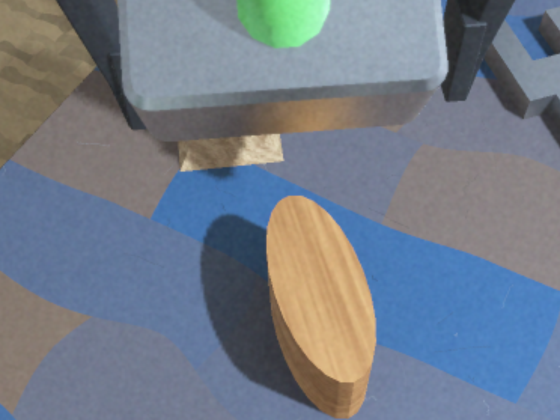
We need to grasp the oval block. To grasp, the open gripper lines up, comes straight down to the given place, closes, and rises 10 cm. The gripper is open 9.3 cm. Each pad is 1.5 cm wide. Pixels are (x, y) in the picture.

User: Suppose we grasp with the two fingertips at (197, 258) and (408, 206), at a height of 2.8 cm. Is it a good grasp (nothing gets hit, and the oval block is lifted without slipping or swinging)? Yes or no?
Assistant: Yes
